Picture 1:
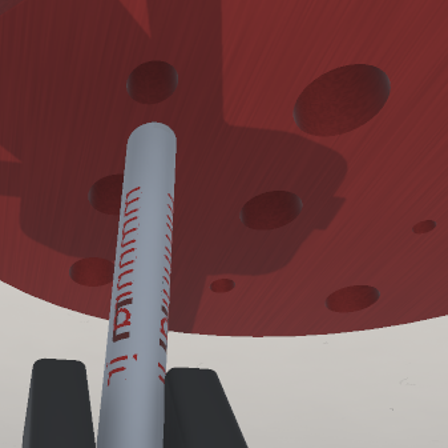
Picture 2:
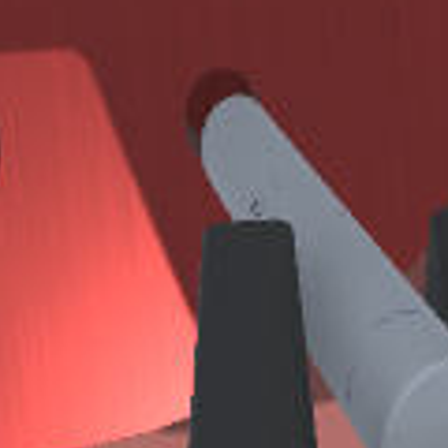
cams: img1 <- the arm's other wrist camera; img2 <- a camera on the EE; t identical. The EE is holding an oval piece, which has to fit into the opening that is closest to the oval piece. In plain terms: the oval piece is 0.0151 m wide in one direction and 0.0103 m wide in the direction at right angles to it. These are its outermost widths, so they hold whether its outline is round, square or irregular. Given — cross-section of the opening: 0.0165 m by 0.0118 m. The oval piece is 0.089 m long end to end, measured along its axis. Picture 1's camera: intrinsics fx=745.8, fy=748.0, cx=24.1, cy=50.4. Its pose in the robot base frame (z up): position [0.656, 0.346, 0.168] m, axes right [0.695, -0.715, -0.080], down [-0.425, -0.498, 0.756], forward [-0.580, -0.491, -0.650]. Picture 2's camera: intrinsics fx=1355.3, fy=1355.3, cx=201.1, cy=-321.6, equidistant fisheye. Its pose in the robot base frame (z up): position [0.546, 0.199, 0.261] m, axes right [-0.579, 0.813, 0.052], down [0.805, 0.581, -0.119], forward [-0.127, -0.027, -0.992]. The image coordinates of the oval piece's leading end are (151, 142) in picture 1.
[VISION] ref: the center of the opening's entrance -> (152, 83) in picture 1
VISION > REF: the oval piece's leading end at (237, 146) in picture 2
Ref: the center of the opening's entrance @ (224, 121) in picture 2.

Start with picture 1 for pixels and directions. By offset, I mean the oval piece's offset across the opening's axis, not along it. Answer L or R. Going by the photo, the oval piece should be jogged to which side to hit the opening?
R
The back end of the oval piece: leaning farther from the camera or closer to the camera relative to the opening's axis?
closer
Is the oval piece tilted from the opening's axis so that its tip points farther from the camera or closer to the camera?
farther
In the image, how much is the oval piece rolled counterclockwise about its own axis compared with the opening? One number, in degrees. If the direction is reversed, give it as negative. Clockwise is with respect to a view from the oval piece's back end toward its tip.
-2
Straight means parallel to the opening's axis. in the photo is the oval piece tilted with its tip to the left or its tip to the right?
right
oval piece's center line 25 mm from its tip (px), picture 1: (144, 242)
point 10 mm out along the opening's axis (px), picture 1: (153, 118)
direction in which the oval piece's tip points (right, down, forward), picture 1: [0.18, -0.70, 0.70]
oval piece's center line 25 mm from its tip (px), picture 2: (275, 201)
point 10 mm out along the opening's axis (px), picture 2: (228, 135)
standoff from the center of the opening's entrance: 17 mm
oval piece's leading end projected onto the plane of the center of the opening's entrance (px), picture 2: (228, 121)
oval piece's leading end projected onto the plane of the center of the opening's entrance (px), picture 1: (149, 82)
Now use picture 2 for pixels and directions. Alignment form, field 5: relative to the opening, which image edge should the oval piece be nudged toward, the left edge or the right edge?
Left edge
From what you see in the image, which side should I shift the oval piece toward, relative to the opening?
The left
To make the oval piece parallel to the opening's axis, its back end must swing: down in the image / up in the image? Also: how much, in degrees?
3° up
